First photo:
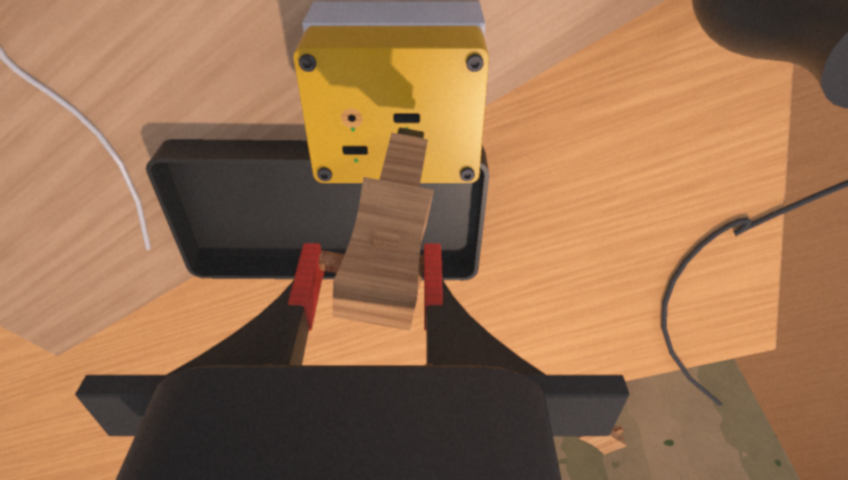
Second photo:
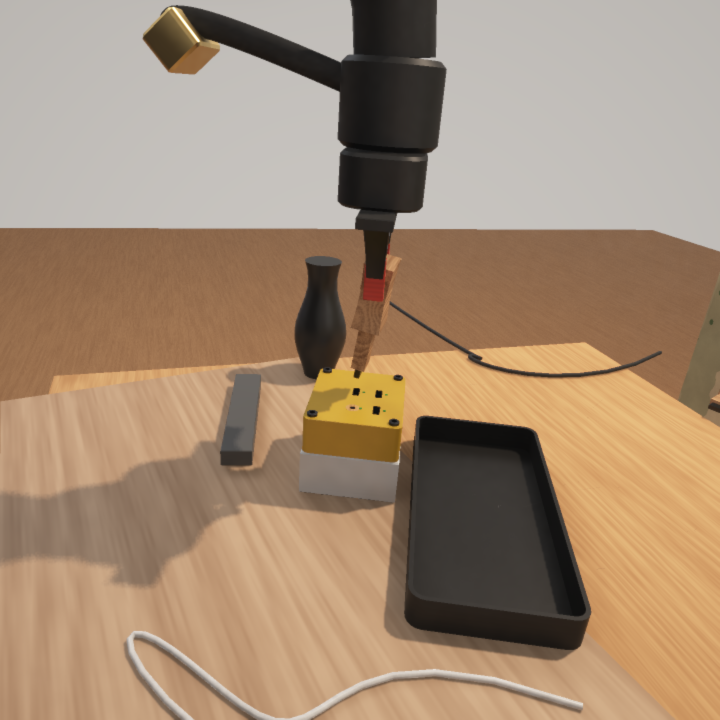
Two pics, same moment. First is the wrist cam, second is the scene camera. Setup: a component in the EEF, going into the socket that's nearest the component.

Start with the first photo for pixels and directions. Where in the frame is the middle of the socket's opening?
x=406, y=118
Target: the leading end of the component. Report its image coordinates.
x=411, y=133
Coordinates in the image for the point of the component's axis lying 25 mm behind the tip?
x=402, y=174
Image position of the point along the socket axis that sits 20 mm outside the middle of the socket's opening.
x=405, y=142
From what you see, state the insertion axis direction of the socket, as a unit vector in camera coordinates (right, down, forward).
[0.00, -0.66, 0.75]
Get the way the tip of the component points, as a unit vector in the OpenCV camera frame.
[0.12, -0.75, 0.65]
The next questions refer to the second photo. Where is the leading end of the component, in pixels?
x=357, y=374
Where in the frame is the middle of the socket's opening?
x=356, y=391
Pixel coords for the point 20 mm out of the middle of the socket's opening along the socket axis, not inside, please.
x=358, y=365
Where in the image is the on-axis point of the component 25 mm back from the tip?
x=364, y=343
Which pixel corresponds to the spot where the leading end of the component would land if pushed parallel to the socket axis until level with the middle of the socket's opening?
x=356, y=390
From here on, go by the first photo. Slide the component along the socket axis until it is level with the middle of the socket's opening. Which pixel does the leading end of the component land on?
x=411, y=118
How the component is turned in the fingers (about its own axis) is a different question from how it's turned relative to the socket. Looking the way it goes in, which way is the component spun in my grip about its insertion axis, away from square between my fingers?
Clockwise
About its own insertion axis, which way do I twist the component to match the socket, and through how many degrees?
Counterclockwise, through 8 degrees.
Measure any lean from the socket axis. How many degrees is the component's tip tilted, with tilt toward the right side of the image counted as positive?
6°
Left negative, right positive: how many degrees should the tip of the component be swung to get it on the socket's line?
-6°
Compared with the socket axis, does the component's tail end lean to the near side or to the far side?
Far side
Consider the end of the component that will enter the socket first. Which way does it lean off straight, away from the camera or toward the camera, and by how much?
Toward the camera, 8°
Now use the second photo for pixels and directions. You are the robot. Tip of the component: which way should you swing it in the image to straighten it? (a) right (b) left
a
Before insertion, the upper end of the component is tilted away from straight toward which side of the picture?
Right
